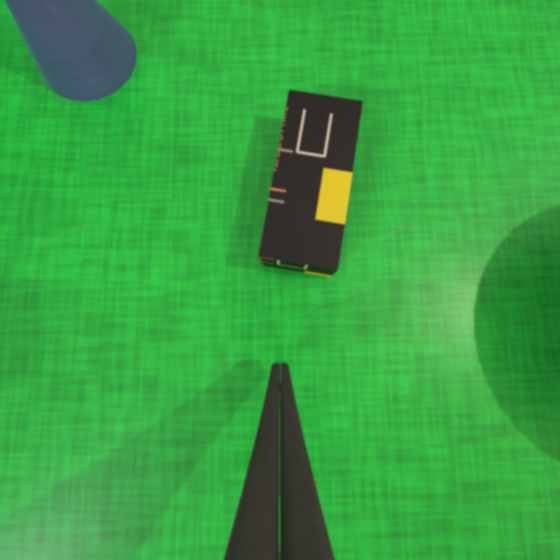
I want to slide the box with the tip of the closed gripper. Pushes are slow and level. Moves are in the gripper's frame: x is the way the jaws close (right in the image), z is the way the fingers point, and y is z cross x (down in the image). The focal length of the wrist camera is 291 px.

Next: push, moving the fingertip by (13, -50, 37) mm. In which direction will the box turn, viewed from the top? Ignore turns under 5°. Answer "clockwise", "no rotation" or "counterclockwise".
no rotation

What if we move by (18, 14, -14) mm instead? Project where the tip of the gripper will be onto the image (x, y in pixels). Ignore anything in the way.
(323, 420)

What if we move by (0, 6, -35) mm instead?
(279, 460)
